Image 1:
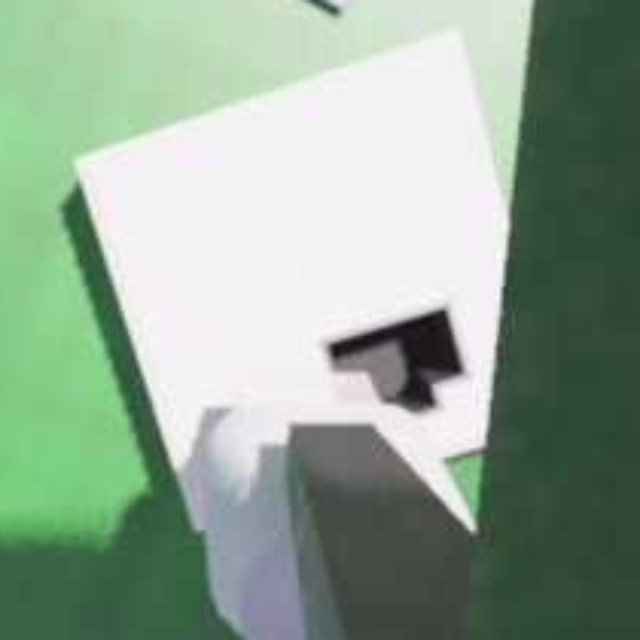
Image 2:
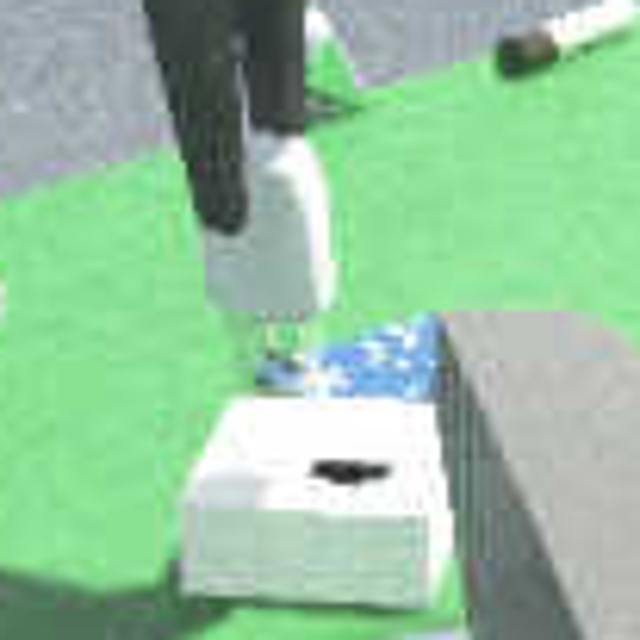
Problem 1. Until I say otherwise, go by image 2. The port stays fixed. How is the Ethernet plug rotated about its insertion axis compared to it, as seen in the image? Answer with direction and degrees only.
clockwise 18 degrees
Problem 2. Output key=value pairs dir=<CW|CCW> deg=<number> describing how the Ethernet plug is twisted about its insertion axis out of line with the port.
dir=CW deg=18
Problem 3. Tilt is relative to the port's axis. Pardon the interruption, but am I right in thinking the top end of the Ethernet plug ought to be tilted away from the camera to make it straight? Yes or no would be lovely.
Yes
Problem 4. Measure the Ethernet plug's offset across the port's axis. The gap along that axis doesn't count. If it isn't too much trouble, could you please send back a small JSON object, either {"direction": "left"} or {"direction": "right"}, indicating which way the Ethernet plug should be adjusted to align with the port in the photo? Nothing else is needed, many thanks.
{"direction": "right"}
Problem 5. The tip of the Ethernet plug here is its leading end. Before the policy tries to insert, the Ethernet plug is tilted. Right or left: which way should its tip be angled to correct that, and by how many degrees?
Left, 2 degrees
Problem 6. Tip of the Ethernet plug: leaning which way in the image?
Right
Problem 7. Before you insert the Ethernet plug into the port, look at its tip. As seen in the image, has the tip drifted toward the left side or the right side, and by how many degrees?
The right side, 2 degrees
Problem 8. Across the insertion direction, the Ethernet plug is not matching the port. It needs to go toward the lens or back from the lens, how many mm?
Toward the lens, 2.2 mm.
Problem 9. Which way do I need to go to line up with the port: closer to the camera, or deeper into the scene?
Closer to the camera.
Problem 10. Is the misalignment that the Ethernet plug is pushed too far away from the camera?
Yes
